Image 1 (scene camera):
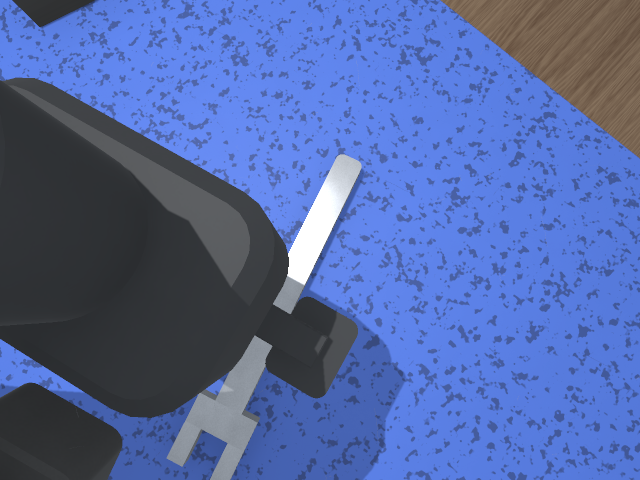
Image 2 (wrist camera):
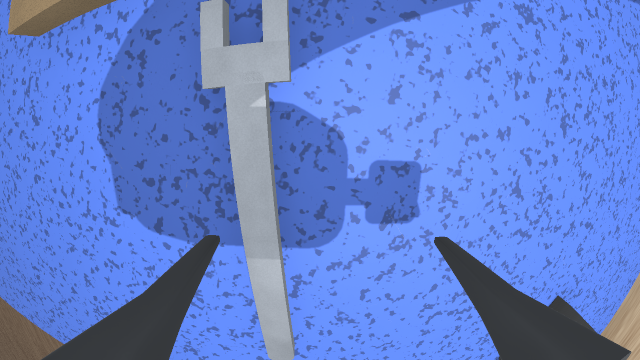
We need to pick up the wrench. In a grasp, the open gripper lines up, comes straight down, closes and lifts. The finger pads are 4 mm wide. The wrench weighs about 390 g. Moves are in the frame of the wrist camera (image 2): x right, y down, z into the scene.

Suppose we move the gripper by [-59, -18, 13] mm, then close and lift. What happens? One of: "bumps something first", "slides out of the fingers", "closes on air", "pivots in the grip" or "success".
success

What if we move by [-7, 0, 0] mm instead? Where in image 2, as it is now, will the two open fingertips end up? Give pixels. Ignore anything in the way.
[205, 237] and [420, 240]

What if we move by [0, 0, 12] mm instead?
[227, 234] and [425, 235]

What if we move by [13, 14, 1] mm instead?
[248, 268] and [454, 264]

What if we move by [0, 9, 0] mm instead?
[220, 257] and [433, 257]
